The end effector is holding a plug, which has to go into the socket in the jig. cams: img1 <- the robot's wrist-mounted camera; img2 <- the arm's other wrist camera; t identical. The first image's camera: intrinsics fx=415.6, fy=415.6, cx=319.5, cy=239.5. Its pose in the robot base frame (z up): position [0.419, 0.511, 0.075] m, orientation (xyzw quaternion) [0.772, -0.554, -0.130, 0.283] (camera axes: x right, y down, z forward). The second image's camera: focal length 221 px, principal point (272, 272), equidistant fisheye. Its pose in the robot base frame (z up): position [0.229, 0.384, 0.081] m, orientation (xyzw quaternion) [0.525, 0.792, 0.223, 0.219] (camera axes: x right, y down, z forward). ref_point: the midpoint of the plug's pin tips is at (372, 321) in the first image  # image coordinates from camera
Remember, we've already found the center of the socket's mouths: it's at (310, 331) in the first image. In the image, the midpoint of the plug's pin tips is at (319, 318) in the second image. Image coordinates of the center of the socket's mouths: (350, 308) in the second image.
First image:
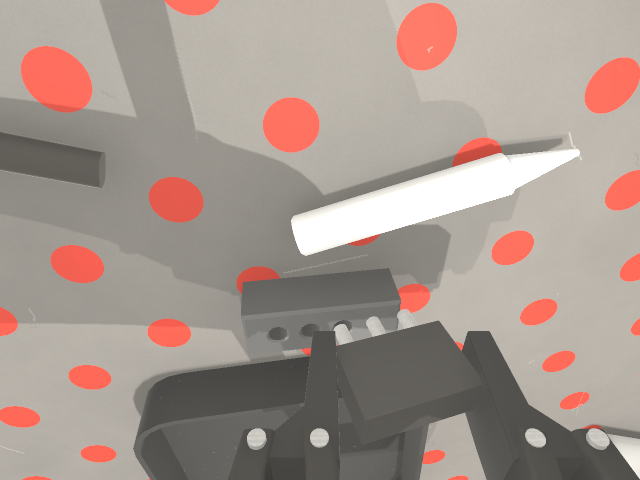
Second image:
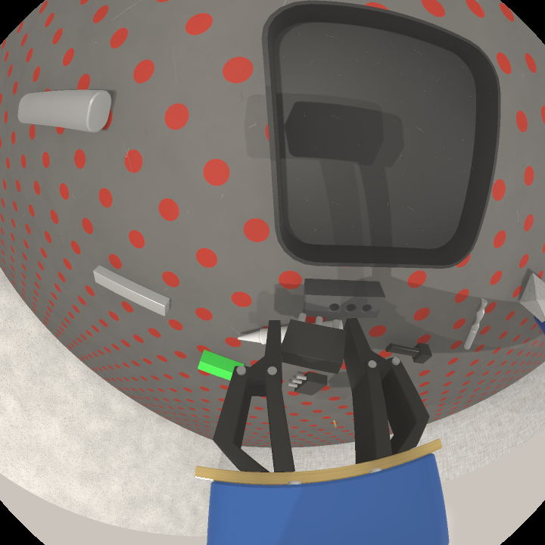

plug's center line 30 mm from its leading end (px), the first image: (412, 392)
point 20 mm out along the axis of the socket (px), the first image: (316, 378)
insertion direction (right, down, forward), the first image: [-0.11, -0.58, 0.81]
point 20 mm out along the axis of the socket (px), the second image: (355, 330)
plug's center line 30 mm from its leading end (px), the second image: (311, 353)
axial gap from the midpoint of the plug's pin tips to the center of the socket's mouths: 4.1 mm
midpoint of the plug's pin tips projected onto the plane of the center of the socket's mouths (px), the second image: (319, 314)
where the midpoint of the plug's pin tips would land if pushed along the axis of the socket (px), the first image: (369, 312)
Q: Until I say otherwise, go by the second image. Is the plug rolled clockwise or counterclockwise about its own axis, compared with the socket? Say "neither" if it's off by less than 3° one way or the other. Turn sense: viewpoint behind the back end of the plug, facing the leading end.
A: neither
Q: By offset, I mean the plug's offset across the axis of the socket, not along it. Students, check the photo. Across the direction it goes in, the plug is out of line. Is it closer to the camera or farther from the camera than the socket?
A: Farther
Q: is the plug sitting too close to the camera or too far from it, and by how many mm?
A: too far from the camera, 1.1 mm
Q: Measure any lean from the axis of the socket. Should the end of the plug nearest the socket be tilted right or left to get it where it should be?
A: left
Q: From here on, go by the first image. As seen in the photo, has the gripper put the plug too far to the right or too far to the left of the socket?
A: It has put it too far to the right.
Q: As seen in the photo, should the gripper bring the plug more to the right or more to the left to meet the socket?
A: It should bring it more to the left.
